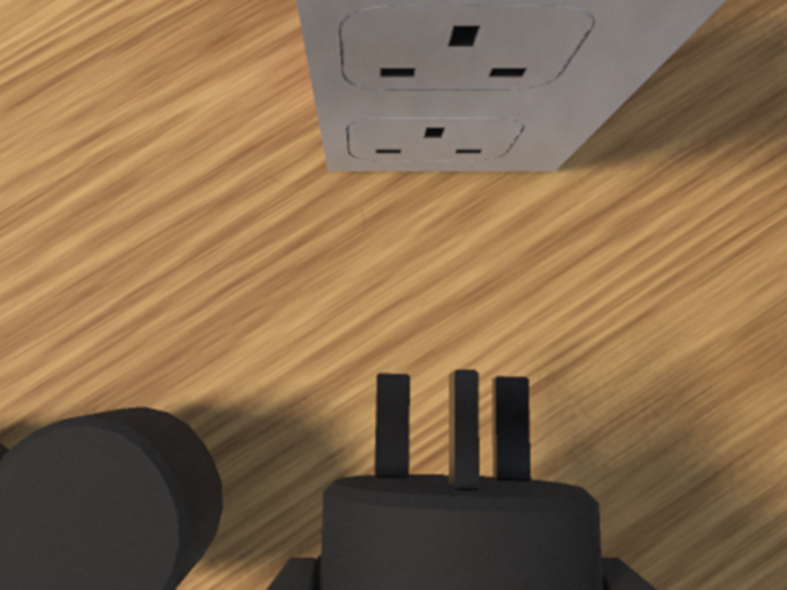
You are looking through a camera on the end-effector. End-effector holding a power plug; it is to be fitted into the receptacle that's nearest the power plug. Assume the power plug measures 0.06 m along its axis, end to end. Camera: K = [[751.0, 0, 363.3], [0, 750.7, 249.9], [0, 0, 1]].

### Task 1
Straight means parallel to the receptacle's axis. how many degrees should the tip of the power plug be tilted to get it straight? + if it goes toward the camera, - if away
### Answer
+3.6°
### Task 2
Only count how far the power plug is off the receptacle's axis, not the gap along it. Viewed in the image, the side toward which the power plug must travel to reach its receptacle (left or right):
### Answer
Right
